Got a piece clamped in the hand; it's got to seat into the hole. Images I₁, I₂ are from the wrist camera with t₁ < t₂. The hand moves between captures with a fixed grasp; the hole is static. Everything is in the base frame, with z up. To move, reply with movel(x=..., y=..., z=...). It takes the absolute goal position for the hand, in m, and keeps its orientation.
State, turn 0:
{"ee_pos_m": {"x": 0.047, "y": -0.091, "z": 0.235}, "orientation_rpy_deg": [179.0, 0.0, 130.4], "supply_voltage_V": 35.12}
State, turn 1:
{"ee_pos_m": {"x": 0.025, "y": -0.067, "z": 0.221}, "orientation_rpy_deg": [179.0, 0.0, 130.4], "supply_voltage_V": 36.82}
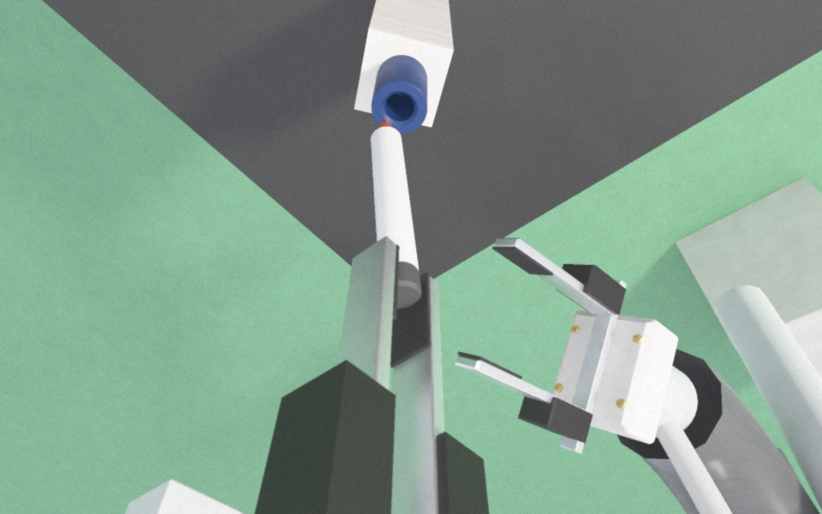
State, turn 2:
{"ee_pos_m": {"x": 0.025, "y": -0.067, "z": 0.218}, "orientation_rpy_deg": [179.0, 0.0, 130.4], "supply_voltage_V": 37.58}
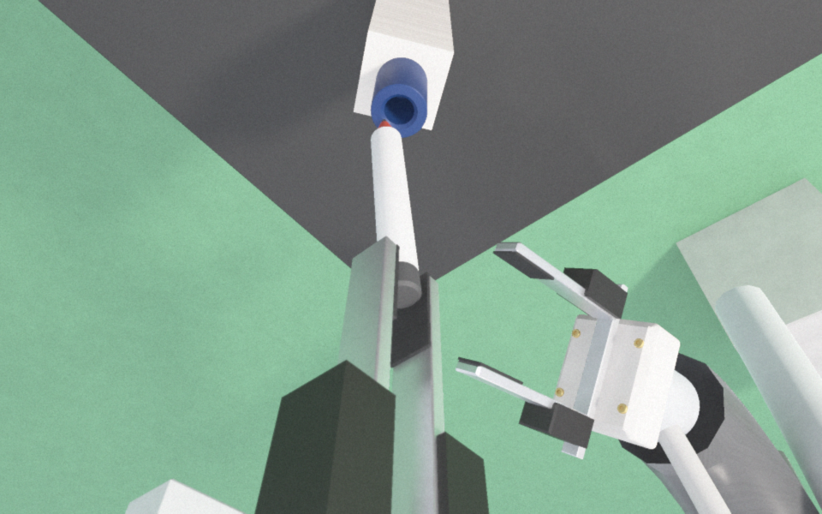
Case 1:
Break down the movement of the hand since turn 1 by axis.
{"x": 0.000, "y": 0.000, "z": -0.003}

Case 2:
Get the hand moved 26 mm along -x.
movel(x=-0.001, y=-0.067, z=0.218)
